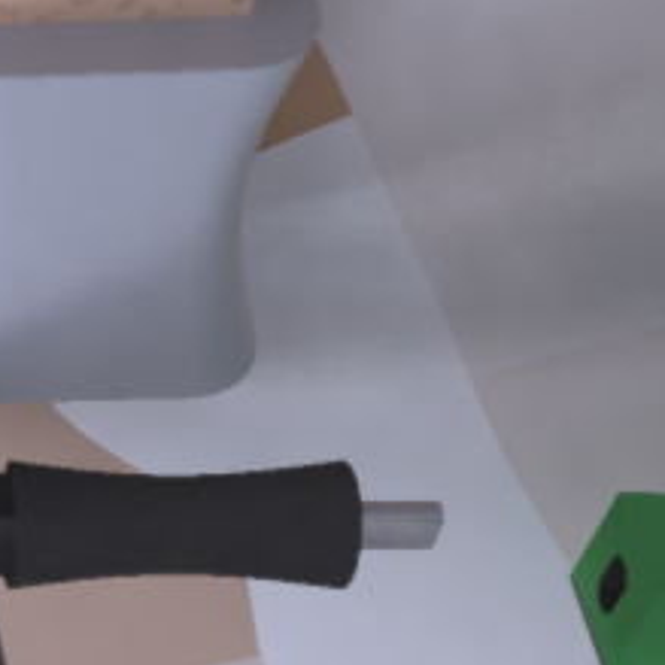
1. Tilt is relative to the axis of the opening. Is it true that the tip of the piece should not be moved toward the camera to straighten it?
Yes
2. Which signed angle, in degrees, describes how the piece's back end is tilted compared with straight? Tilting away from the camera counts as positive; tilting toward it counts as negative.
+2°
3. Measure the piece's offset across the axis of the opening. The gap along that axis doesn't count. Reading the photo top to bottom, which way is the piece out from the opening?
Toward the top
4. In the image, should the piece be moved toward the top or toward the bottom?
Bottom
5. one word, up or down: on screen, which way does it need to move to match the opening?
down
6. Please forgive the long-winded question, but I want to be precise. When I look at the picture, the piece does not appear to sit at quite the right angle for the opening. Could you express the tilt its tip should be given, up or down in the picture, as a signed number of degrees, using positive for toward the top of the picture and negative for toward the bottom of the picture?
-2°
